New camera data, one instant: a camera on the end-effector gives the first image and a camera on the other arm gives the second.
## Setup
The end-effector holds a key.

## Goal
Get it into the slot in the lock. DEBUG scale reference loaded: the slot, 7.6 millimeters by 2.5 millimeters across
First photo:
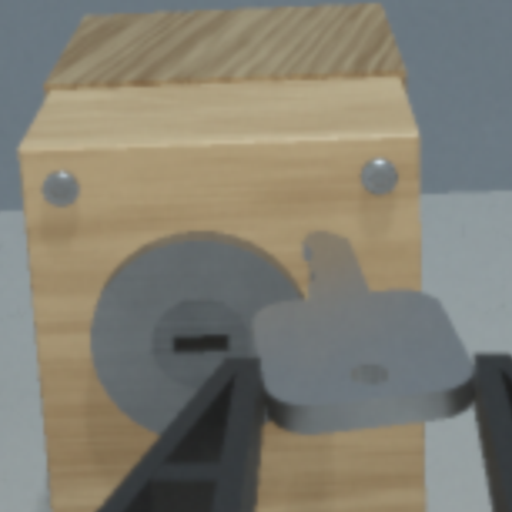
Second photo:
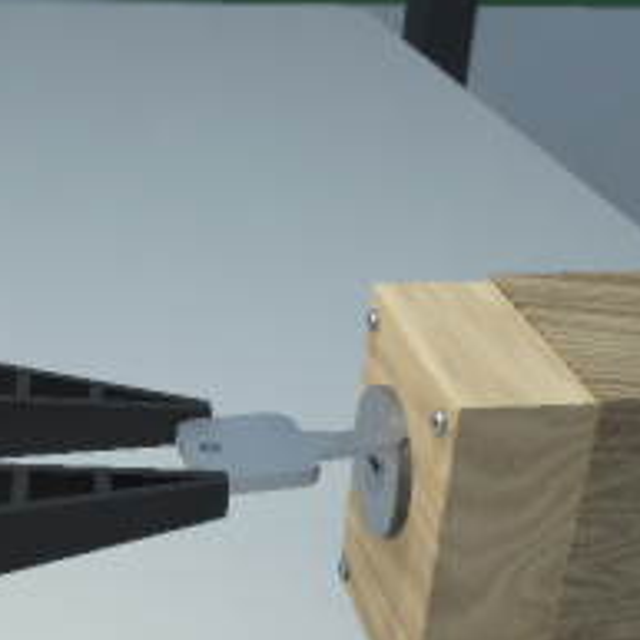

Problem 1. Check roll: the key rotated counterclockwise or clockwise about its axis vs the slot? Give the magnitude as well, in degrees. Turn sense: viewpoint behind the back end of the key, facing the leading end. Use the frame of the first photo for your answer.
Counterclockwise, 1 degree
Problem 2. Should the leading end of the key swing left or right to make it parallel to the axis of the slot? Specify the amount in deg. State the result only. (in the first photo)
Right, 6 degrees
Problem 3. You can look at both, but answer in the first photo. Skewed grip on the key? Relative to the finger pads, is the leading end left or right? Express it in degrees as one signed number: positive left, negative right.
10
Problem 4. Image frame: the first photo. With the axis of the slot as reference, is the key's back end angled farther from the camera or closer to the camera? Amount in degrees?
Closer, 1 degree
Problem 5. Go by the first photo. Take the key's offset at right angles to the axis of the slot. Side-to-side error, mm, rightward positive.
15.3 mm
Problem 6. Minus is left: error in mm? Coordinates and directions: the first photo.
15.3 mm
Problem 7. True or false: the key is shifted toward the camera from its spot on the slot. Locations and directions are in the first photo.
True
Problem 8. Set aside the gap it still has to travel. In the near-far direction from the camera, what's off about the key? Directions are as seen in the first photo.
It's too near the camera.
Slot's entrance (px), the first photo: [200, 343]
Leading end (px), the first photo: [317, 239]
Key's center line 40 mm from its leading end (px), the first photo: [377, 409]
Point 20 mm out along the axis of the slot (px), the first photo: [191, 431]
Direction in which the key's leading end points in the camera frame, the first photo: [-0.10, -0.19, 0.98]
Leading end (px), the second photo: [405, 436]
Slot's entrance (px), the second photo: [373, 462]
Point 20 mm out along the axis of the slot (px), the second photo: [273, 466]
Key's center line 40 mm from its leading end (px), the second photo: [189, 457]
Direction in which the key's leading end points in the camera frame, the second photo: [0.96, -0.10, 0.26]
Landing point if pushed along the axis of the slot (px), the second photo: [406, 436]
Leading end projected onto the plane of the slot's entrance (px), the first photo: [317, 238]
